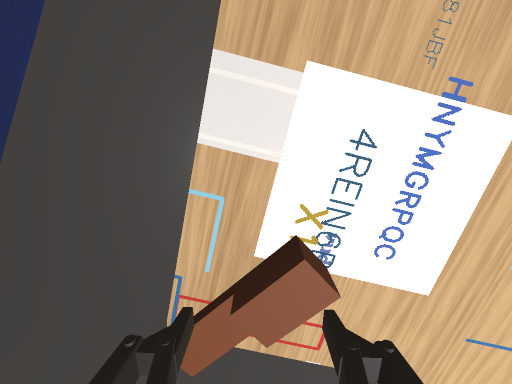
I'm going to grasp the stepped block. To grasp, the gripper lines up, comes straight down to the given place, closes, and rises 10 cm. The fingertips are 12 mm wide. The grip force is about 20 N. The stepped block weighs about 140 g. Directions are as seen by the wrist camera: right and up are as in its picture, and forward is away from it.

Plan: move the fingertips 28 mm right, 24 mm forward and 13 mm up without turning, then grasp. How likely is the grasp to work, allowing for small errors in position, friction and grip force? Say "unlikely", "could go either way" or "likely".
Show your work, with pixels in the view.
Open fingertips: [248, 275] and [356, 277]
Their height above the table: 48 mm
Way in: clear.
Between the pads: nothing. They close 12 mm short of it.
Answer: unlikely
